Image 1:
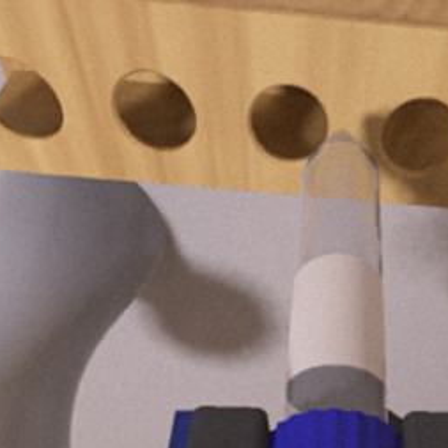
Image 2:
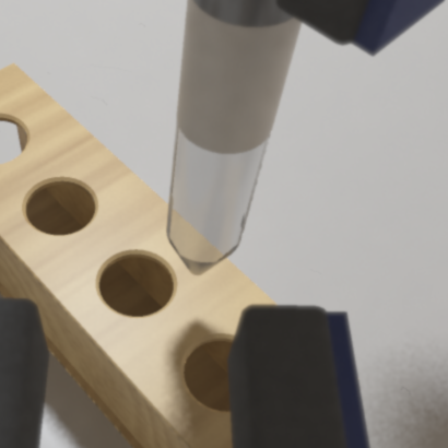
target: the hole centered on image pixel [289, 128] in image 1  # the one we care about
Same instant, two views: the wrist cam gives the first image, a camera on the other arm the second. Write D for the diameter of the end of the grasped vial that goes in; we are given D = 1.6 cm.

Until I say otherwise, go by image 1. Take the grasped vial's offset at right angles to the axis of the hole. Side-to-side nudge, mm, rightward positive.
-12.3 mm

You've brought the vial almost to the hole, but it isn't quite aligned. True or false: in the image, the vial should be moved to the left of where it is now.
True

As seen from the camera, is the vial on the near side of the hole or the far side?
near

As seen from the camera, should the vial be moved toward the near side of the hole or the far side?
far

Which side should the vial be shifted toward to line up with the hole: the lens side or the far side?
the far side
